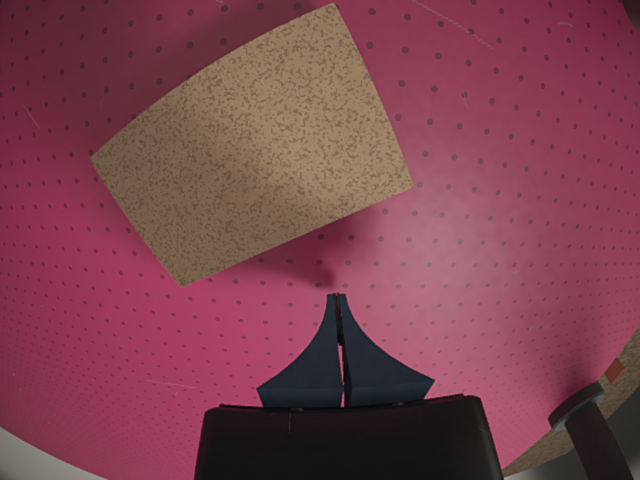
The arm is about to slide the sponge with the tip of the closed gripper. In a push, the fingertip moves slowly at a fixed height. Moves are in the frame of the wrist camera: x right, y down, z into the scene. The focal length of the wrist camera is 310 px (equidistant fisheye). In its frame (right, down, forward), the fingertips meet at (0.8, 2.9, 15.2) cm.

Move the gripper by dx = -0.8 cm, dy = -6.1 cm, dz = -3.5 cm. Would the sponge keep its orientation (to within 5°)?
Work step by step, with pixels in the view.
The push goes from (335, 298) to (319, 157).
In the view, it goes mostly up.
The center of mass is at (244, 154). Projected to the push's height, it's at (248, 150).
The push's line passes right of the center of mass.
Pushing up, right of the center of mass, turns it counterclockwise.
Answer: No.
